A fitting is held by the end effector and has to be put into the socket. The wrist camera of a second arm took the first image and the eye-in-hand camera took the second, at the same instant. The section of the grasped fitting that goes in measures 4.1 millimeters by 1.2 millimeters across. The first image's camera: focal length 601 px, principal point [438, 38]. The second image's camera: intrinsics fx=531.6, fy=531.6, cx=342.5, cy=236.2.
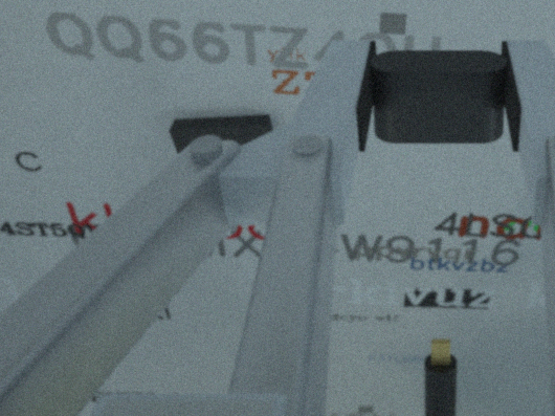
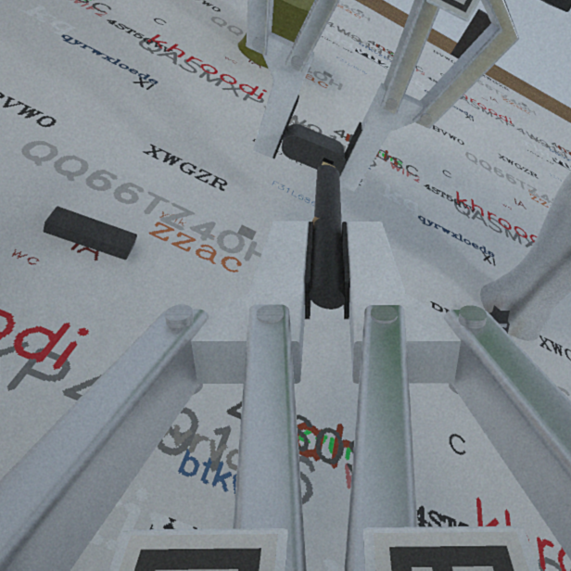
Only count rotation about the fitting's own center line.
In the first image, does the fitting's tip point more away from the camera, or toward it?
toward
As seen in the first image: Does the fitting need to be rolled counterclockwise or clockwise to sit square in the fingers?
clockwise
